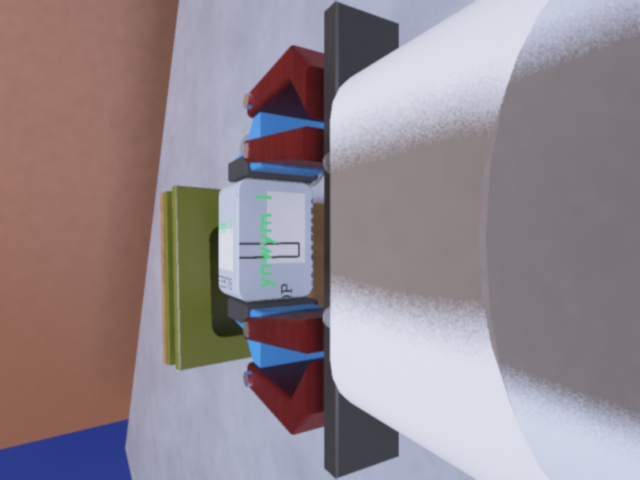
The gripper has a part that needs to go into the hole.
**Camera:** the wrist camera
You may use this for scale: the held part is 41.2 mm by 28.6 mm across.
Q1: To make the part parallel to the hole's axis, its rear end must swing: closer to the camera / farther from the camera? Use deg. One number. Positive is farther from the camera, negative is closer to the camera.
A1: 6.3
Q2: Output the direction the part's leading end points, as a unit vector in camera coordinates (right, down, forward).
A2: [-0.50, 0.00, 0.86]
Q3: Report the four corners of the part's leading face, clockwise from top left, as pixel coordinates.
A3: (220, 186), (286, 190), (286, 289), (220, 293)
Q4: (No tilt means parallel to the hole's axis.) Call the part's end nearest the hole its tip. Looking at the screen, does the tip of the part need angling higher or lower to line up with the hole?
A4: Lower
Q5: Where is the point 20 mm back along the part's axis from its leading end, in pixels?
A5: (275, 240)
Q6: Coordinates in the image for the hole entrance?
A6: (247, 279)
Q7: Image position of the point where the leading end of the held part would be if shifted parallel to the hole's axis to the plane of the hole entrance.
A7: (244, 241)
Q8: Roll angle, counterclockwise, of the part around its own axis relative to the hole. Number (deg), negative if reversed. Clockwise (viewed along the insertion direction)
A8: 0.0
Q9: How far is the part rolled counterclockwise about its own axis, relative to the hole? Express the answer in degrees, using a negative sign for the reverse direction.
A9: 0.0
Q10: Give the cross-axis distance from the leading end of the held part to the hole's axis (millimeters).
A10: 15.5 mm
